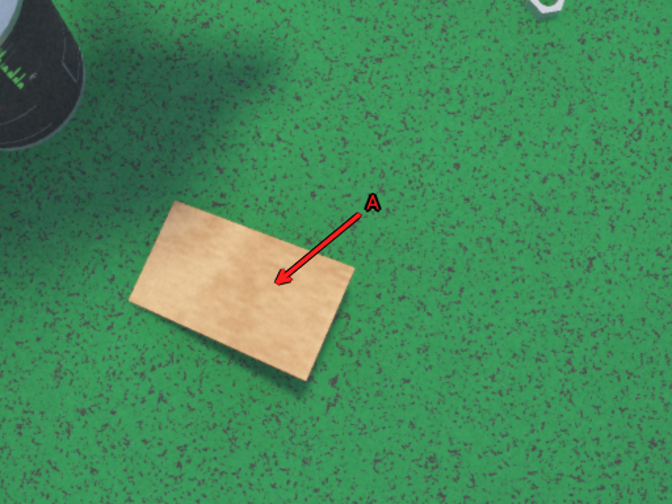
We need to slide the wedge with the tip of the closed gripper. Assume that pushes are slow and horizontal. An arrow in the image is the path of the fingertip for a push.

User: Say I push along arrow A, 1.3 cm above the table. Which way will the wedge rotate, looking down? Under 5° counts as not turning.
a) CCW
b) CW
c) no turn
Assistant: c
